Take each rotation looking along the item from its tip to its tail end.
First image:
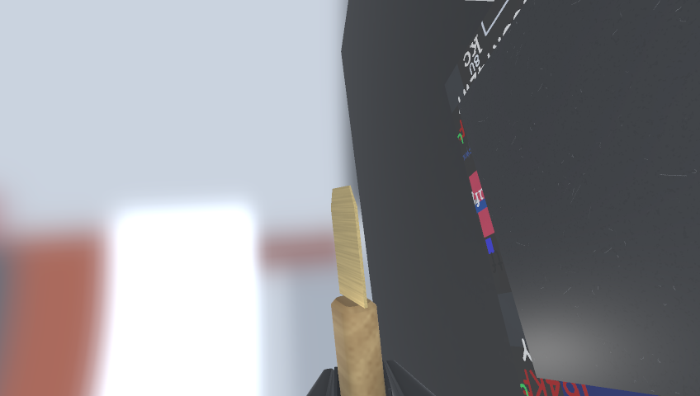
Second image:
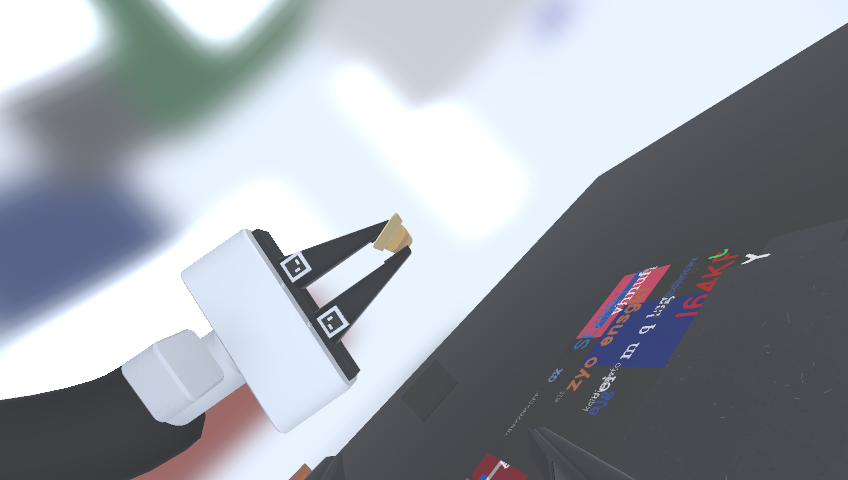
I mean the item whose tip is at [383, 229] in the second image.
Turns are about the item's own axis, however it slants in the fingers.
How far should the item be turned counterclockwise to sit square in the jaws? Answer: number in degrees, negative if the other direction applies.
-21
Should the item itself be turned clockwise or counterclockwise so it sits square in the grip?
clockwise
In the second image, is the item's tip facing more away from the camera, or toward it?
toward
